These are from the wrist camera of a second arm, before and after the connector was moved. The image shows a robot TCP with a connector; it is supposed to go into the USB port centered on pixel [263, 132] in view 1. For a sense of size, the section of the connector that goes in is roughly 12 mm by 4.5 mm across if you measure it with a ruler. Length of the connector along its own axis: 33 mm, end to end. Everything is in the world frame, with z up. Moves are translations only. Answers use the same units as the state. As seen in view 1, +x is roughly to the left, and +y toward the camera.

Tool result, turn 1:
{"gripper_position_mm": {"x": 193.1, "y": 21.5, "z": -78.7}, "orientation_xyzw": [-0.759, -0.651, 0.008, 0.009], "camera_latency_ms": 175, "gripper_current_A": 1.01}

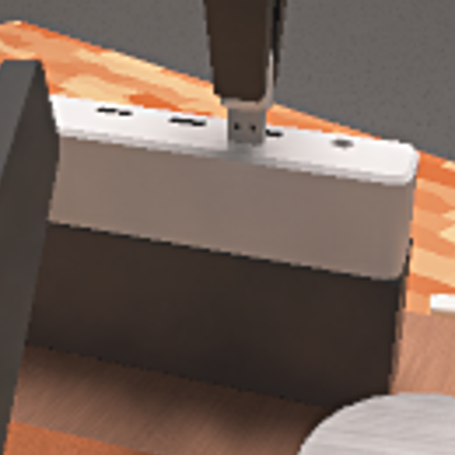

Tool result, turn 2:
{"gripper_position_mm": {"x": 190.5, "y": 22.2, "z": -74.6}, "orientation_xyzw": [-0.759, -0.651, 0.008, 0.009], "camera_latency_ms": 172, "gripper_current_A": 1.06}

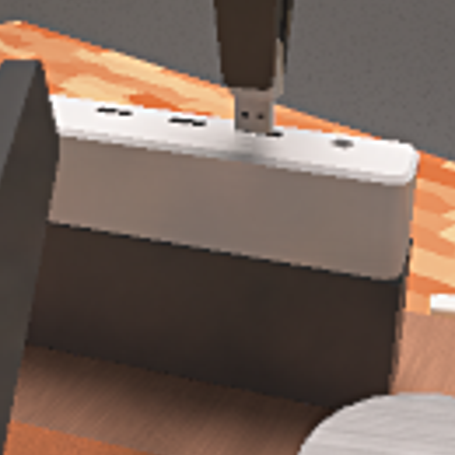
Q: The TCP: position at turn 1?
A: {"x": 193.1, "y": 21.5, "z": -78.7}
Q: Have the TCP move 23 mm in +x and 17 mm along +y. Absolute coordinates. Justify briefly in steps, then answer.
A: Now at {"x": 190.5, "y": 22.2, "z": -74.6}
Move by {"x": 23.0, "y": 17.0, "z": 0.0}
x: 190.5 + 23.0 = 213.5
y: 22.2 + 17.0 = 39.2
z: -74.6 + 0.0 = -74.6
Final answer: {"x": 213.5, "y": 39.2, "z": -74.6}
